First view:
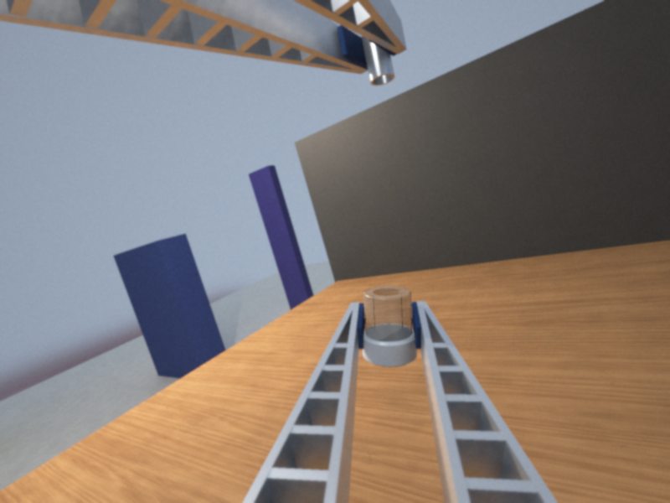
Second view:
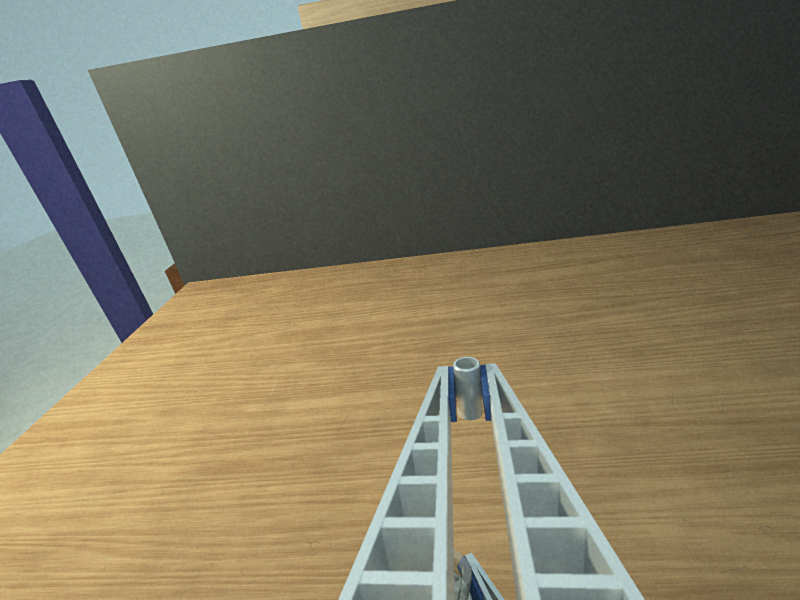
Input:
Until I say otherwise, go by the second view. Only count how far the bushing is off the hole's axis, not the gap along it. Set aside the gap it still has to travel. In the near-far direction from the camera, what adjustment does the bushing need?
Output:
Move it nearer the camera.
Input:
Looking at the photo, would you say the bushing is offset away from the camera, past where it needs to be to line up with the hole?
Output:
Yes
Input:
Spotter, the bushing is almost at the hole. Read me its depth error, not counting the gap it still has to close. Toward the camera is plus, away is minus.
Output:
-3 mm
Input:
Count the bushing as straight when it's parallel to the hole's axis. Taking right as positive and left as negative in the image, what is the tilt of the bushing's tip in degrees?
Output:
10°
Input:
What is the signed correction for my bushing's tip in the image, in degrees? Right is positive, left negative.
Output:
-10°
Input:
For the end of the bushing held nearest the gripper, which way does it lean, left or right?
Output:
left
